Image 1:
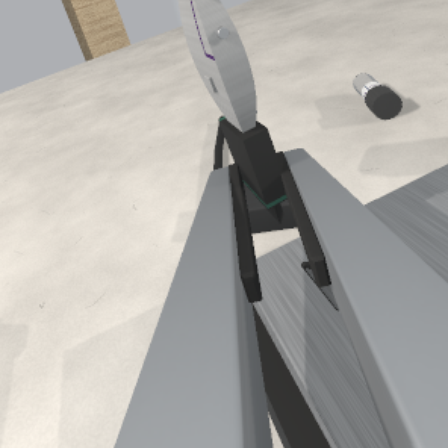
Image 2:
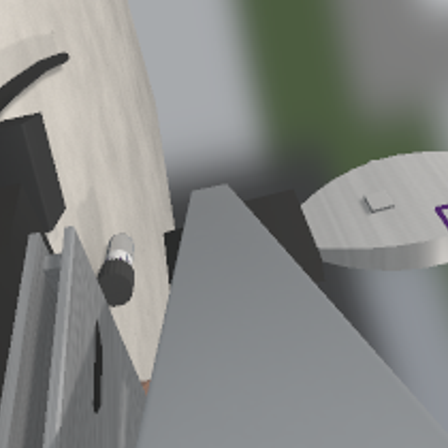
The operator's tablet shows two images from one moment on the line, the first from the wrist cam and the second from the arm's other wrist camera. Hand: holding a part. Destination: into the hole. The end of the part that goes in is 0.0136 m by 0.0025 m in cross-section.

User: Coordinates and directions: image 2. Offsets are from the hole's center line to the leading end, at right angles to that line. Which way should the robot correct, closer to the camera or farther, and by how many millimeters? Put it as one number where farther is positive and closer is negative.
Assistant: -6 mm
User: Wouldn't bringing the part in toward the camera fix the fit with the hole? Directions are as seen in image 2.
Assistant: Yes
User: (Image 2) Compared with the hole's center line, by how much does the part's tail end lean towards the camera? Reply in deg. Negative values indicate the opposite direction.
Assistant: 3
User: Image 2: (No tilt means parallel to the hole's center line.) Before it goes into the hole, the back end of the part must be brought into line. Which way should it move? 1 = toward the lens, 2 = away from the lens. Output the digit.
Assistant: 2
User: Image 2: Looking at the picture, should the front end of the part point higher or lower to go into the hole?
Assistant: higher
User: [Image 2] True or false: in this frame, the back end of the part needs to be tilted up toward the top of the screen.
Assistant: False
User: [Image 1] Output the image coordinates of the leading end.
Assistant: (271, 207)
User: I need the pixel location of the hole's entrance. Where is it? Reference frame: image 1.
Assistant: (325, 282)
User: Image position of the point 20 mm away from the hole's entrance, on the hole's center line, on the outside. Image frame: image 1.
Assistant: (307, 209)
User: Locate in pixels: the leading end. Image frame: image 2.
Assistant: (168, 266)
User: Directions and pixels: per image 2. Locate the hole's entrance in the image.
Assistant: (98, 367)
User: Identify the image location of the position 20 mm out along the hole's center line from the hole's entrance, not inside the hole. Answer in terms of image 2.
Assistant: (225, 344)
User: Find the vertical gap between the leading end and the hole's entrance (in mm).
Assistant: 13
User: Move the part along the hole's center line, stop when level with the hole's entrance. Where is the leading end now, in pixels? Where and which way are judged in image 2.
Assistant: (95, 280)
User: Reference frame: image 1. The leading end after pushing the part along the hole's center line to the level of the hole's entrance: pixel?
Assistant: (282, 248)
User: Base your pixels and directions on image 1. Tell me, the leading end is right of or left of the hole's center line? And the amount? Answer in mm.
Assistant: 8 mm left
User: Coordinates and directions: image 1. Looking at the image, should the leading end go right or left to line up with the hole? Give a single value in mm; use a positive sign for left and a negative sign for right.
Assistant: -8
